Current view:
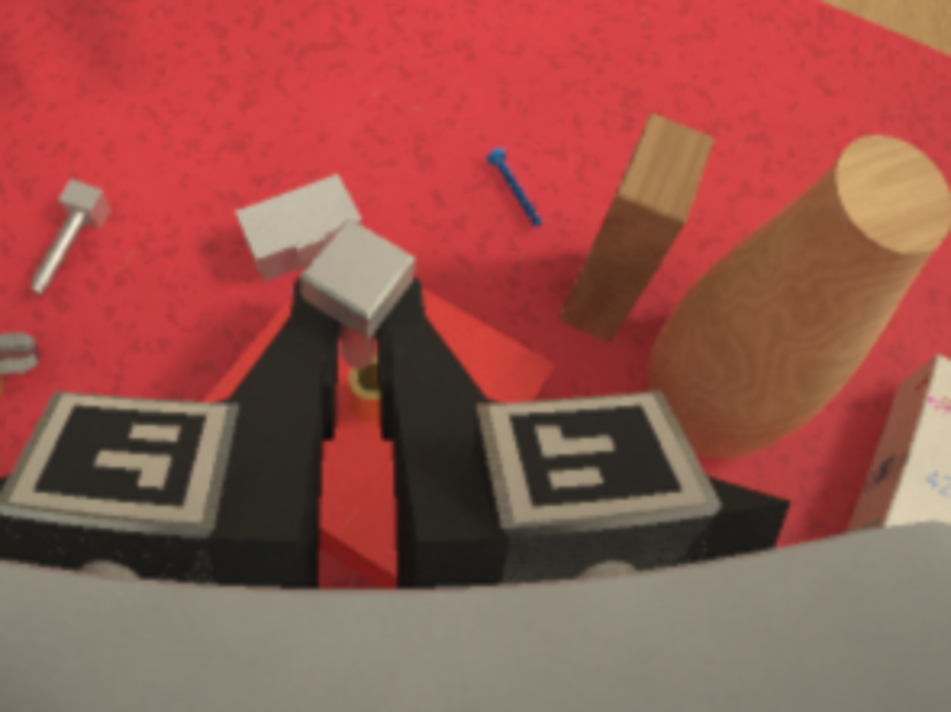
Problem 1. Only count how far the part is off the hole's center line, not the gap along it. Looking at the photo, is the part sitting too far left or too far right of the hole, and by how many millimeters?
Too far left, 3 mm

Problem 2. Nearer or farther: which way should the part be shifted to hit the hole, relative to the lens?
Farther

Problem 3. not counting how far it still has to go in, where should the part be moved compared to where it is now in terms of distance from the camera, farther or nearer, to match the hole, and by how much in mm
farther, 6 mm
